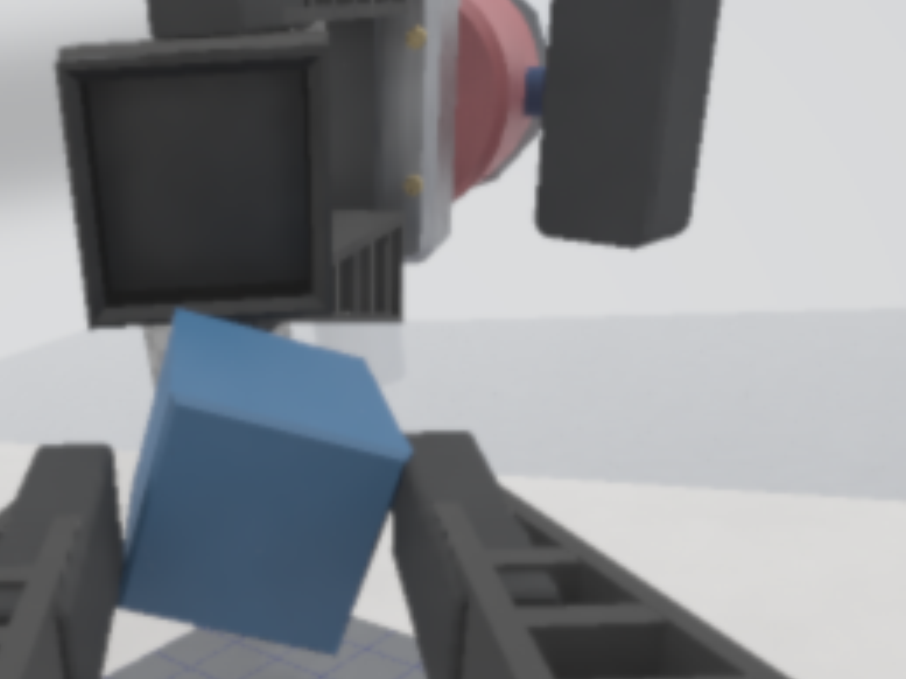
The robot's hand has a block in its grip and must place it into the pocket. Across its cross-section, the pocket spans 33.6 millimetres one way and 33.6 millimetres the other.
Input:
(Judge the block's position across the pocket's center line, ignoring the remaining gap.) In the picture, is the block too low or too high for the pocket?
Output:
It's too low in the picture.
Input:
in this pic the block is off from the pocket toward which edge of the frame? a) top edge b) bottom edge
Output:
b
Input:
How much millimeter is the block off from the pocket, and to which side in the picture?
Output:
6 mm to the right
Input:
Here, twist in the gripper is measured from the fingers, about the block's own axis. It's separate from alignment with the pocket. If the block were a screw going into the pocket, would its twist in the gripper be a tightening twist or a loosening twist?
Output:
It would be a tightening twist of 17.7 degrees.
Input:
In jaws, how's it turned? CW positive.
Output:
+17.7°
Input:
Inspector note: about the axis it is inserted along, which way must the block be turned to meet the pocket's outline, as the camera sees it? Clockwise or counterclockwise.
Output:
counterclockwise
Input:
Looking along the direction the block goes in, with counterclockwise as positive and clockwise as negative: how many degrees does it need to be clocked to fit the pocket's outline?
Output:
18.9°
